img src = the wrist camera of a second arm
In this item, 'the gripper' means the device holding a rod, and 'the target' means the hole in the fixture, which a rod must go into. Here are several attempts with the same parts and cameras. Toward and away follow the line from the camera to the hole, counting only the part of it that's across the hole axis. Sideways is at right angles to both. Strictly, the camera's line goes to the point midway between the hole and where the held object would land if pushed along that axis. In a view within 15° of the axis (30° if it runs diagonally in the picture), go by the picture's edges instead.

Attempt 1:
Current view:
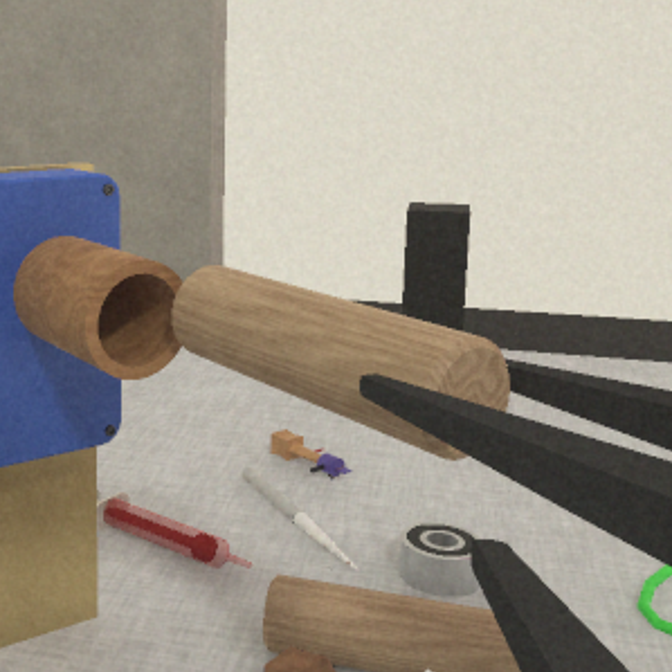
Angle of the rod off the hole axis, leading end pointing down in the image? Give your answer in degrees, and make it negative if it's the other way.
0
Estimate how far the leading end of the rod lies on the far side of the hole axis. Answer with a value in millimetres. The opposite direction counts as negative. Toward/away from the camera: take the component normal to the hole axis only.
18.4
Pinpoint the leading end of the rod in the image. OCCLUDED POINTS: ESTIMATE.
(206, 309)

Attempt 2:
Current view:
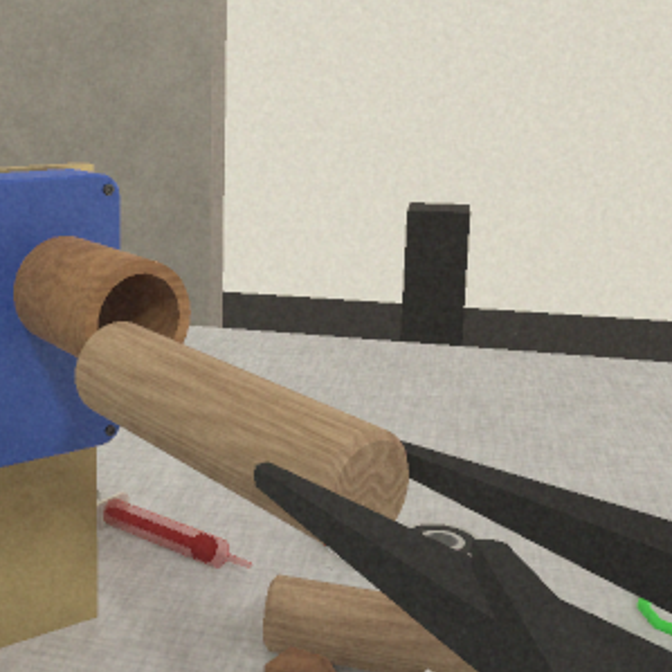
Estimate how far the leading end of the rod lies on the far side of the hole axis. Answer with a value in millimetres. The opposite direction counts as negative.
-2.7
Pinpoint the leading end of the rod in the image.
(112, 366)

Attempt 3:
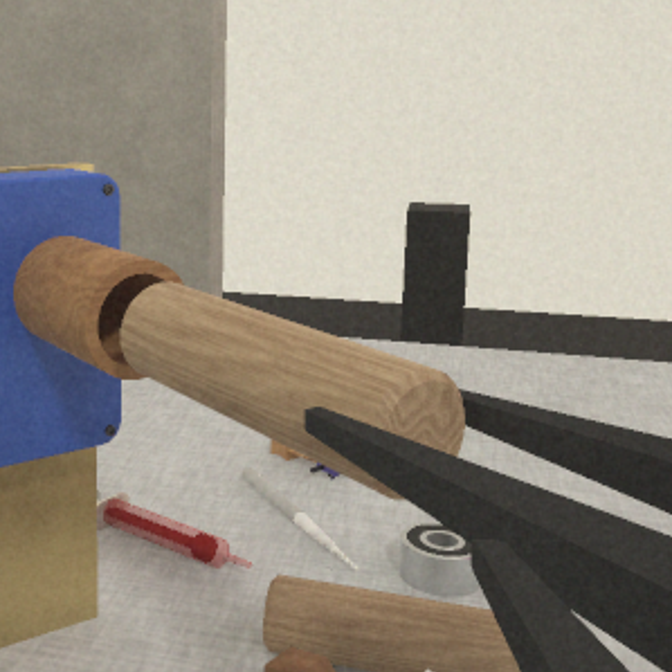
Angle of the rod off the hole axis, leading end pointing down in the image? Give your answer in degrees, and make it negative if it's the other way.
0
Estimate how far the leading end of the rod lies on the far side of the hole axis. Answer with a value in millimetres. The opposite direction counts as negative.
0.0
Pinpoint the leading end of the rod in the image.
(158, 328)

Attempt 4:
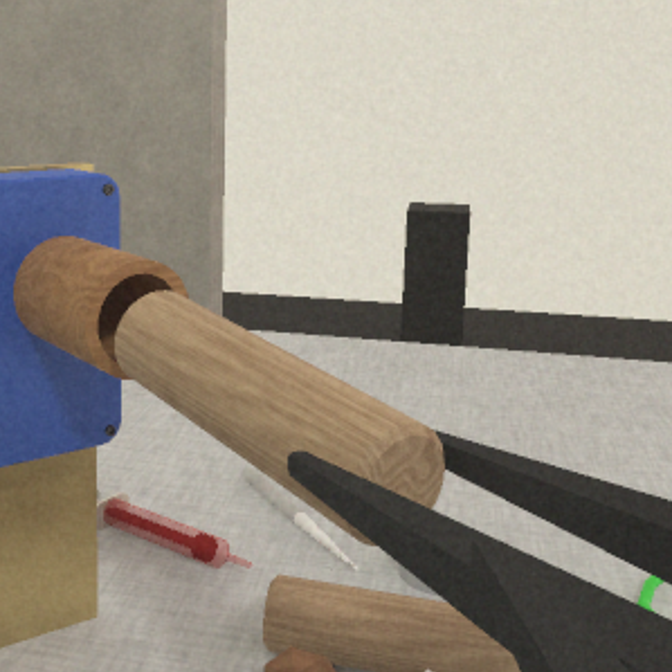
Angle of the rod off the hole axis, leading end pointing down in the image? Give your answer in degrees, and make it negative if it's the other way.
-5
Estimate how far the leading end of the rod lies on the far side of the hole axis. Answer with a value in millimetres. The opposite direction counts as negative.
1.2
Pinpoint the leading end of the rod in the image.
(153, 334)
